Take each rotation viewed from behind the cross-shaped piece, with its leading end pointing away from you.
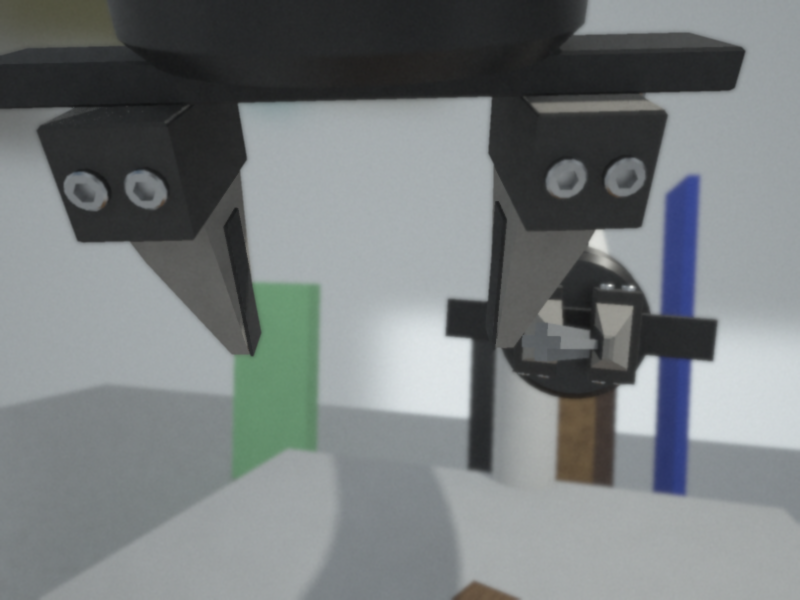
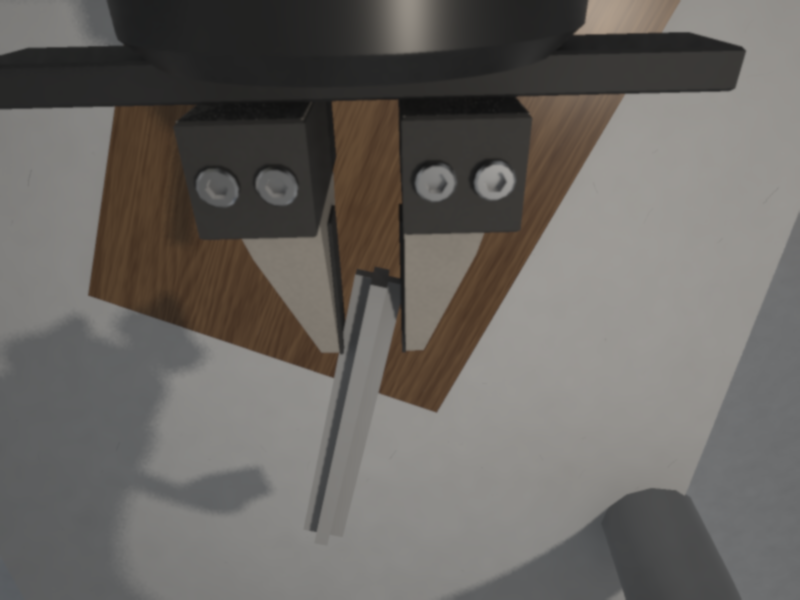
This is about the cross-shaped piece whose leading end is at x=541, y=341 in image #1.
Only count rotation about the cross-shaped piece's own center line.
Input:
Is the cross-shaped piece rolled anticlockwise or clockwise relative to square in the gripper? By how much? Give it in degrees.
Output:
3° clockwise
